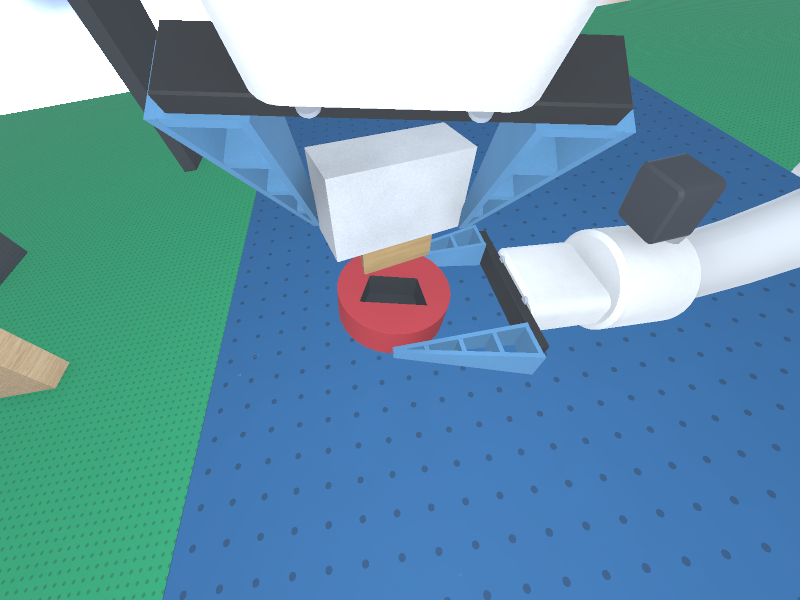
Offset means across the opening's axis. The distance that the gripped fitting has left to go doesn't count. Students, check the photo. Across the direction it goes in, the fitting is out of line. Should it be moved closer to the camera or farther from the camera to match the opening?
Farther
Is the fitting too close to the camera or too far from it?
Too close
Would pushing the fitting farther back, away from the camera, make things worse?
No
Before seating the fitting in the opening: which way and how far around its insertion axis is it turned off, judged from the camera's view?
counterclockwise 26°
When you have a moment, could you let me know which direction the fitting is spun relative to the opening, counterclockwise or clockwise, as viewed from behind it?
Counterclockwise
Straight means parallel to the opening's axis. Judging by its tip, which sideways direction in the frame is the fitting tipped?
Right
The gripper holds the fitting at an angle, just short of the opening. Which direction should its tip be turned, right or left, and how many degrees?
Left, 4 degrees
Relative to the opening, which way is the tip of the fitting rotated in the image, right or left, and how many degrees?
Right, 4 degrees
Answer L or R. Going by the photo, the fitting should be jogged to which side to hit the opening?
R
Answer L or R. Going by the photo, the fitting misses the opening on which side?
L
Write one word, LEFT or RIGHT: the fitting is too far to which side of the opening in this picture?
LEFT
